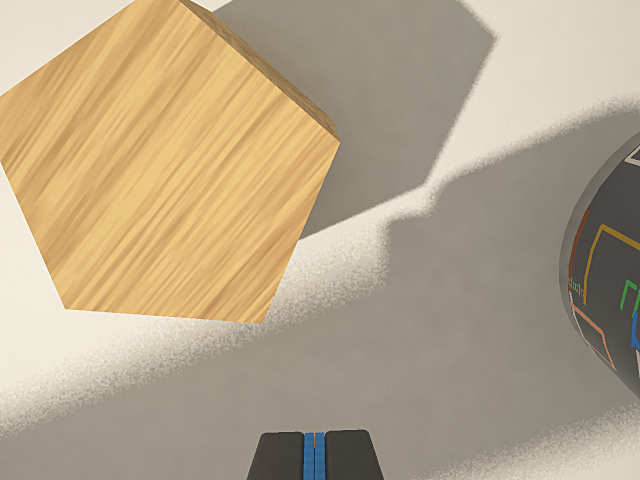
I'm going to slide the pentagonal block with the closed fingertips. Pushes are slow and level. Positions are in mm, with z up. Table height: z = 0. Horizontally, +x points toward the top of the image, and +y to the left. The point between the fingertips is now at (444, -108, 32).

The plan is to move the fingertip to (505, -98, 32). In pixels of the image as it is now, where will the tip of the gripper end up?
(255, 157)

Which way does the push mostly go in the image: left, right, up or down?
up

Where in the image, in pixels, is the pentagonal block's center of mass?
(190, 163)

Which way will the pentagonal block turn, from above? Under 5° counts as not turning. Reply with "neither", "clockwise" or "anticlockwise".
anticlockwise

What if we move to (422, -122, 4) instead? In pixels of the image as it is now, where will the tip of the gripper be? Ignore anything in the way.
(367, 449)

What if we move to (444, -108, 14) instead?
(315, 405)

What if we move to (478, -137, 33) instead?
(477, 310)
